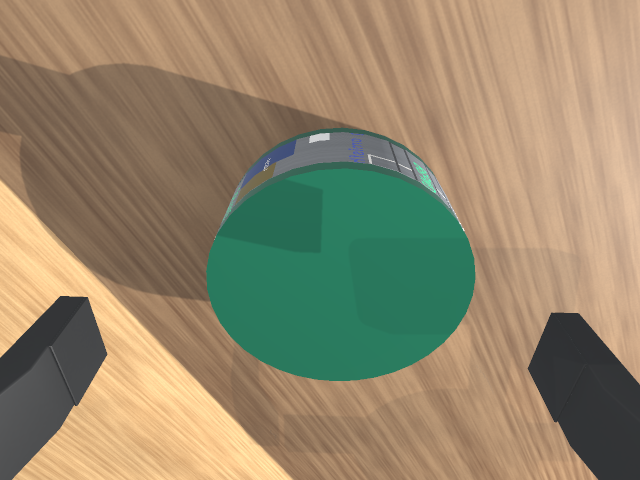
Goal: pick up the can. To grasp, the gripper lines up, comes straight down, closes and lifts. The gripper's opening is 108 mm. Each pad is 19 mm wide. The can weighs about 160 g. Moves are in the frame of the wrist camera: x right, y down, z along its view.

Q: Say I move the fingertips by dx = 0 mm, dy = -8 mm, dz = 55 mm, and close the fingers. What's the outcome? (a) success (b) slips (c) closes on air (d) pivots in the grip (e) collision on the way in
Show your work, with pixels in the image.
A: Open fingertips: (175, 276) and (463, 285)
Their height above the table: 14 mm
Way in: clear.
The fingers overlap it by 21 mm from their tips.
Width at the pads: 84 mm
Once gripped, the pads press on it about 5° from head-on.
Weight: about 160 g
Center of mass: (338, 261), 11 mm horizontally from the middle of where it's gripped
The pads can hold that.
Answer: a

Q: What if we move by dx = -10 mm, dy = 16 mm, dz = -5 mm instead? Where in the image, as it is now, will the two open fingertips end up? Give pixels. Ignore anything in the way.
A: (45, 400) and (507, 416)

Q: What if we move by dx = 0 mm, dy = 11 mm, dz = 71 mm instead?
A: (188, 318) and (449, 326)

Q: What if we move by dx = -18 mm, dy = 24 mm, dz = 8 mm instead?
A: (44, 411) and (453, 425)

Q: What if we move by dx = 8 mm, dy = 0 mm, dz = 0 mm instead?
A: (129, 326) and (569, 341)
